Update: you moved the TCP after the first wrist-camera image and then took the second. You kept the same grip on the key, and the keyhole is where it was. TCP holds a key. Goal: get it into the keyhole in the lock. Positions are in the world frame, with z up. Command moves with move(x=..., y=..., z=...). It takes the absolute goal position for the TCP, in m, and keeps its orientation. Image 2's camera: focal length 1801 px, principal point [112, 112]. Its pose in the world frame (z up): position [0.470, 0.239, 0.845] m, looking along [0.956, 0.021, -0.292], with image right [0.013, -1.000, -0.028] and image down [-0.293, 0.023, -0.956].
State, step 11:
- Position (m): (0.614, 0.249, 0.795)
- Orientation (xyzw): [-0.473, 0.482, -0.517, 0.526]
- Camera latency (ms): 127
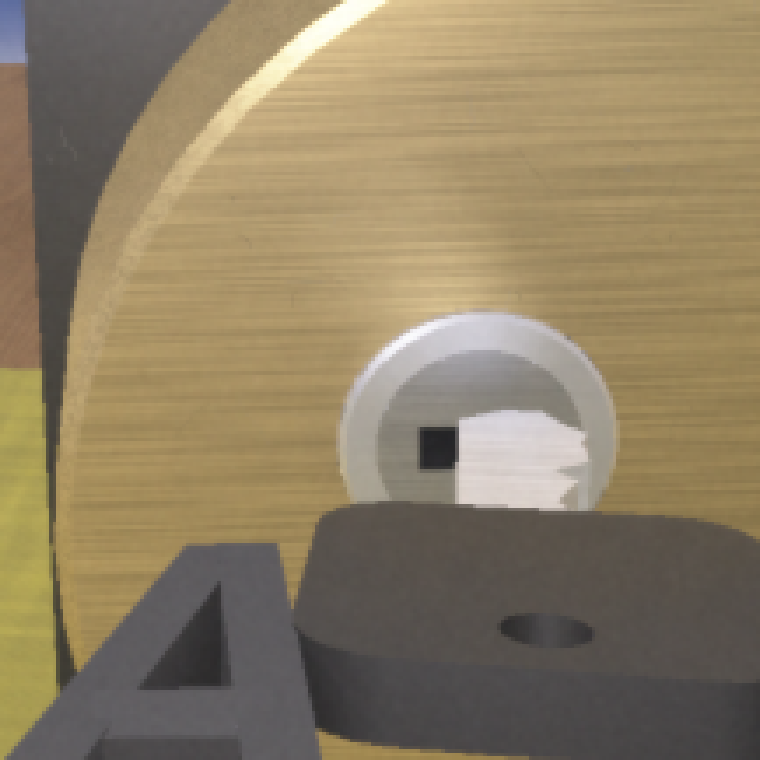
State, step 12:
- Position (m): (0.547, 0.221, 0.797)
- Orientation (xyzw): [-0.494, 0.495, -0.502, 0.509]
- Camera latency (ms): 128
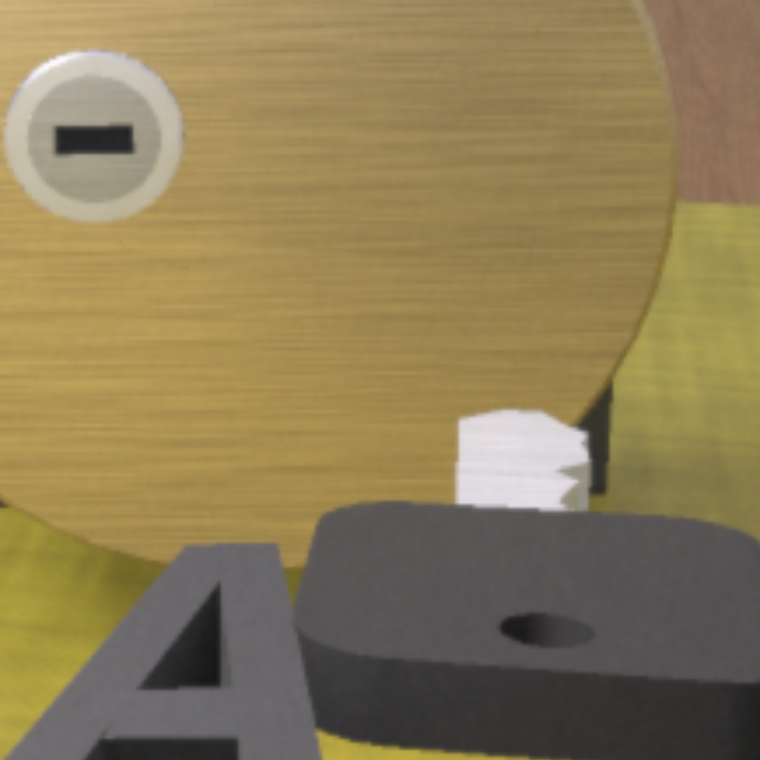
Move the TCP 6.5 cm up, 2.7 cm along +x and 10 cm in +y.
move(x=0.574, y=0.321, z=0.862)
